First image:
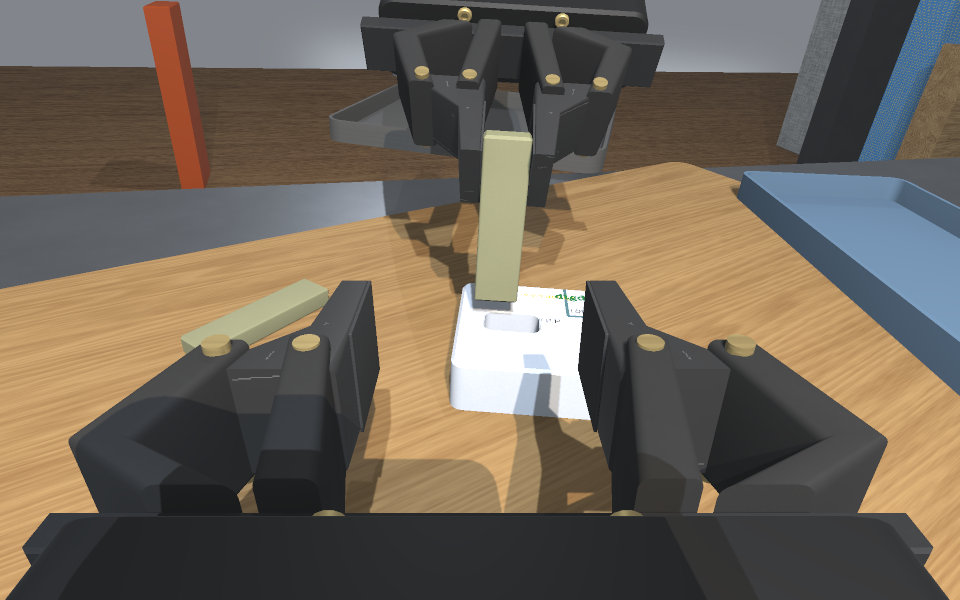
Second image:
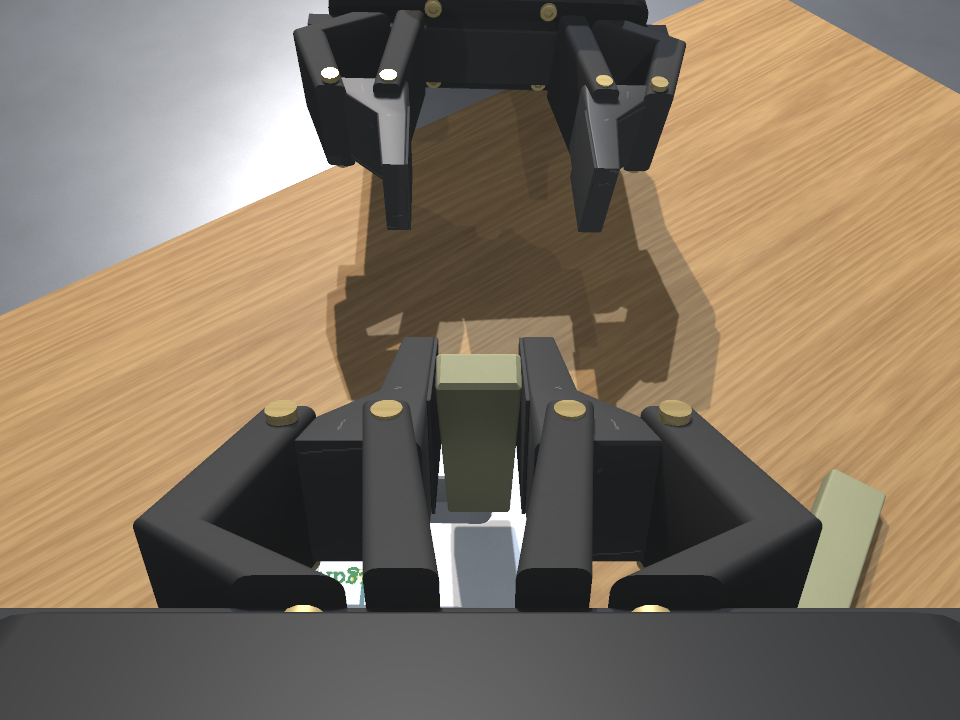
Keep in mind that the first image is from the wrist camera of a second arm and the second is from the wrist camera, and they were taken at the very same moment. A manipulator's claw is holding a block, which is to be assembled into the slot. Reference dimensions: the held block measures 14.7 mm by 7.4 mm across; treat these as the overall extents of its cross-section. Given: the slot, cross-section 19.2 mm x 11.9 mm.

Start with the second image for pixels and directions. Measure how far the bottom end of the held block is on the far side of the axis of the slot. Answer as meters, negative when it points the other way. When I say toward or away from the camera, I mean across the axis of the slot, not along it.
-0.003
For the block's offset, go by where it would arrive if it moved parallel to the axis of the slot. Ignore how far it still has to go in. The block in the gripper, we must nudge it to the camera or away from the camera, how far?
Away from the camera, 3 mm.
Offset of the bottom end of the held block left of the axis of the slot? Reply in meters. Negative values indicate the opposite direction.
-0.006
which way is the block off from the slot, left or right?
right
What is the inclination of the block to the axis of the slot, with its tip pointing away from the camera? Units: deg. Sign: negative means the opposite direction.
0
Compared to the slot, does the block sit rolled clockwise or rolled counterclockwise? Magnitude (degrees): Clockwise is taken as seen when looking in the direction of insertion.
Counterclockwise, 1°
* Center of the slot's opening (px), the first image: (511, 321)
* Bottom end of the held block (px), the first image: (495, 297)
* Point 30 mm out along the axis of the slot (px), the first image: (519, 244)
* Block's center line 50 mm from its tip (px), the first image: (506, 157)
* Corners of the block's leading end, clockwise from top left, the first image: (477, 292), (514, 294), (514, 302), (476, 300)
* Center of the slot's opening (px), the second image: (453, 500)
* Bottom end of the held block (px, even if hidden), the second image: (478, 498)
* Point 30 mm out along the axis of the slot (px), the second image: (449, 446)
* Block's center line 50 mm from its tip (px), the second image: (478, 390)
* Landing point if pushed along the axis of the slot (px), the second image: (478, 510)
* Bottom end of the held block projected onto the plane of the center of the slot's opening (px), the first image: (494, 316)
